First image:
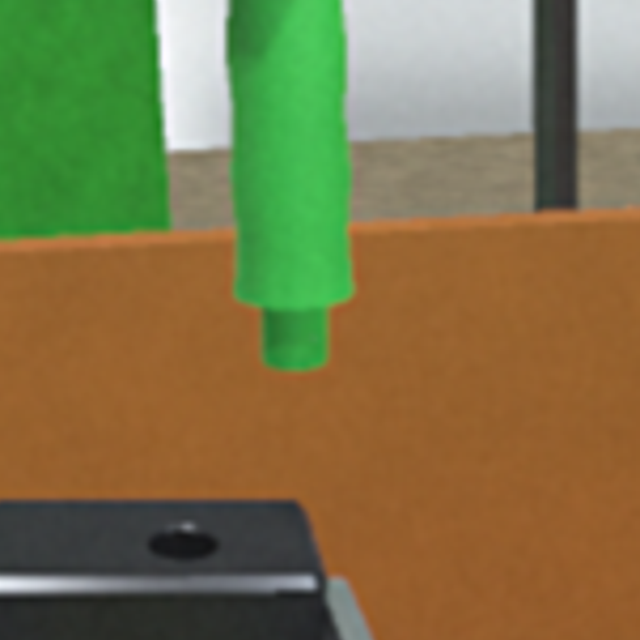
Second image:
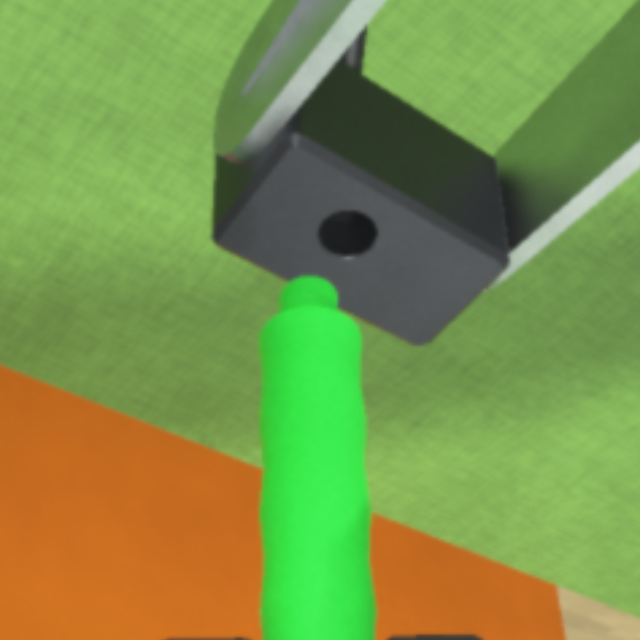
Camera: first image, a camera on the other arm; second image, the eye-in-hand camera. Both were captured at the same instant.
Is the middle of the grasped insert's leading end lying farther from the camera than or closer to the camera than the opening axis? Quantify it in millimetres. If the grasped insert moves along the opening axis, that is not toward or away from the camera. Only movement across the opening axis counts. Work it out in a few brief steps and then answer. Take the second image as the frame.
The second image: tip at (308, 296), opening at (347, 234)
The first image: tip at (294, 361), opening at (183, 543)
Let g be the gap along the axis, d the offset away from the second image's camera, and s the offset to the right in the second image
s ≈ -5.1 mm
In the second image it looks 6.7 mm out along the axis: 0.65 g + 0.76 d + 0.02 s = 6.7
In the first image it looks 18.2 mm out along the axis: 0.9 g + 0.34 d - 0.29 s = 18.2
Solving: g = 22.5 mm, d = -10.3 mm
So: 10.3 mm closer
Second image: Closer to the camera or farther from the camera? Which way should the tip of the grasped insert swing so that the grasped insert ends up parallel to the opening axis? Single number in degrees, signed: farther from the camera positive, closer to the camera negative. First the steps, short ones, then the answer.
If it were straight, the grasped insert would be seen about 43° from end-on
It's seen about 47° from end-on
Its back end leans 47 - 43 = 4° farther from the camera, so its tip points closer to the camera
So: 4
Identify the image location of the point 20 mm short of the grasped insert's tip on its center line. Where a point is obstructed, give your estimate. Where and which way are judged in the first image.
(290, 162)
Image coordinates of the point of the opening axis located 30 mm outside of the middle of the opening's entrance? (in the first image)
(189, 275)
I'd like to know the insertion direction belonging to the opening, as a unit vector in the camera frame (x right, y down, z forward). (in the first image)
[0.01, 0.95, 0.30]
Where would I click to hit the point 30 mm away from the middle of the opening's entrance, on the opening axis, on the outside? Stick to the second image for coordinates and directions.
(353, 402)
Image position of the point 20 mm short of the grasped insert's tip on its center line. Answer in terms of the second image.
(312, 433)
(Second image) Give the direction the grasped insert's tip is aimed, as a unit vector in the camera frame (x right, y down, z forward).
[-0.03, -0.89, 0.46]
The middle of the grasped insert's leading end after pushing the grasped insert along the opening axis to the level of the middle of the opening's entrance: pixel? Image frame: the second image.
(307, 169)
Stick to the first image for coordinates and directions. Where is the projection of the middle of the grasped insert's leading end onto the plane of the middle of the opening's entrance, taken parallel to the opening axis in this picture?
(284, 566)
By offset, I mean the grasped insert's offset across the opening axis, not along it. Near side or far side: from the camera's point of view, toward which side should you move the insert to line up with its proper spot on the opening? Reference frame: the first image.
Far side
